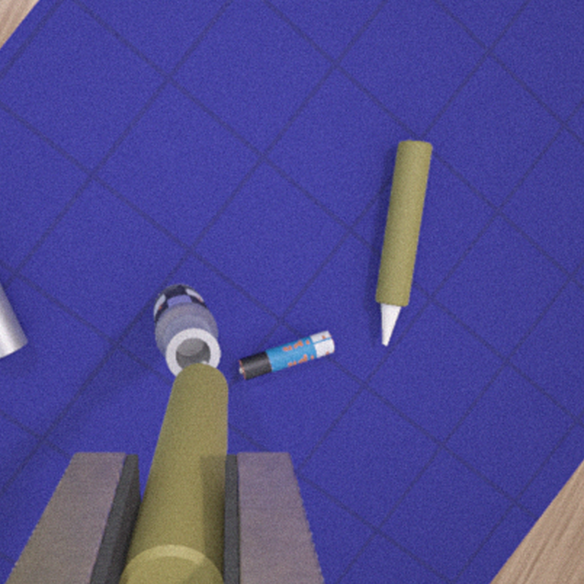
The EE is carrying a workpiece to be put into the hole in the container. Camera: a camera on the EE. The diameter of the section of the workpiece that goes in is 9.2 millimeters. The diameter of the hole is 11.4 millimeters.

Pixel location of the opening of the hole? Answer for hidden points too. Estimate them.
(193, 355)
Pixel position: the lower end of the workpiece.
(203, 363)
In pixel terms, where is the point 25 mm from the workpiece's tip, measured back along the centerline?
(199, 395)
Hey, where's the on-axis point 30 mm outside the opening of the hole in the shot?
(202, 385)
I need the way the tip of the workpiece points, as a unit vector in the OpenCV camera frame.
[0.00, -0.16, 0.99]
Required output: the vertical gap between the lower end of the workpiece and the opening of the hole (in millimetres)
3
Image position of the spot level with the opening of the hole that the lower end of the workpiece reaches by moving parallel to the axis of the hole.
(202, 360)
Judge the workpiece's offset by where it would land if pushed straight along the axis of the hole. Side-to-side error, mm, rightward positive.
2 mm
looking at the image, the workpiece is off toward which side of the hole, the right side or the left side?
the right side
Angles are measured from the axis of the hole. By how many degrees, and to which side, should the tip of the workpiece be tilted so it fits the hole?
9° to the left
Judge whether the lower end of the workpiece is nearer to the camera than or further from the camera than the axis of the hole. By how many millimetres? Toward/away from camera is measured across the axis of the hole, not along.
3 mm further
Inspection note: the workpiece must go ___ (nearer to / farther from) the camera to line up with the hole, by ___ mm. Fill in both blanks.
Nearer to, 3 mm
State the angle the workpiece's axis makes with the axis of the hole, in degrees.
9
